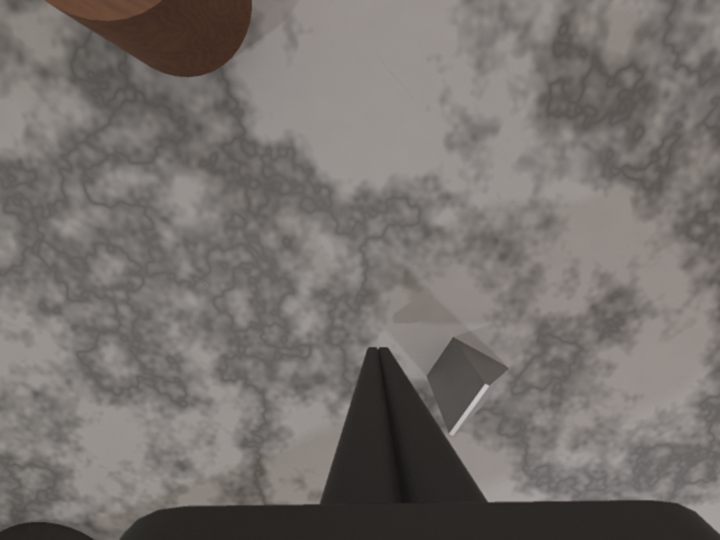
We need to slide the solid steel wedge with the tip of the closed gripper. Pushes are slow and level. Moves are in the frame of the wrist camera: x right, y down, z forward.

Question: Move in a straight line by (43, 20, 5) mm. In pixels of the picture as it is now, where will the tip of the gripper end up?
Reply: (464, 391)

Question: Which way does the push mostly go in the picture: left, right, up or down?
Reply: right

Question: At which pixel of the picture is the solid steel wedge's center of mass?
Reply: (468, 383)

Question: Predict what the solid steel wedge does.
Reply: It slides along with almost no turn.

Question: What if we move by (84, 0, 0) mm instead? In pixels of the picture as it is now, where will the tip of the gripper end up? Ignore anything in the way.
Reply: (557, 351)

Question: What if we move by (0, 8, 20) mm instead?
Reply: (375, 356)

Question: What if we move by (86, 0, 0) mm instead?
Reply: (560, 351)

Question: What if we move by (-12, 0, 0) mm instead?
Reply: (352, 351)

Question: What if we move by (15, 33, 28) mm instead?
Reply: (401, 398)

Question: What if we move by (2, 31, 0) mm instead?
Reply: (381, 417)

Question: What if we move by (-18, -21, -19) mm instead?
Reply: (337, 313)
